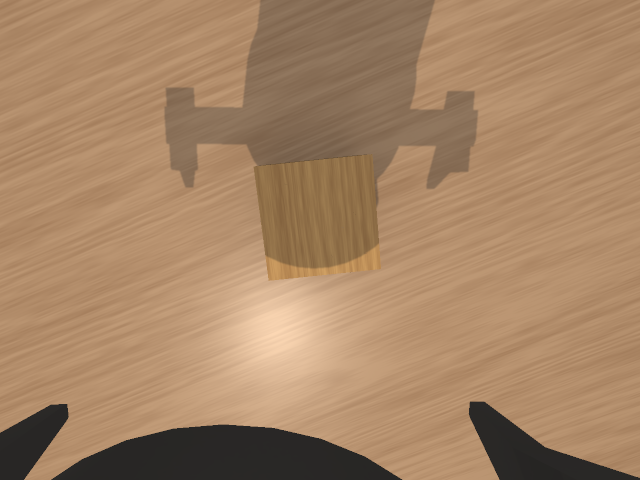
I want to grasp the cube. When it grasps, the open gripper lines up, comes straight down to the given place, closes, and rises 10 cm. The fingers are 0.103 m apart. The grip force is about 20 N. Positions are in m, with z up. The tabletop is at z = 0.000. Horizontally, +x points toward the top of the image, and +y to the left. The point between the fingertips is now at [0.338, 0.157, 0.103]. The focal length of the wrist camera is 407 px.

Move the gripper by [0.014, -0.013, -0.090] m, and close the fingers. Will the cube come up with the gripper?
Yes.
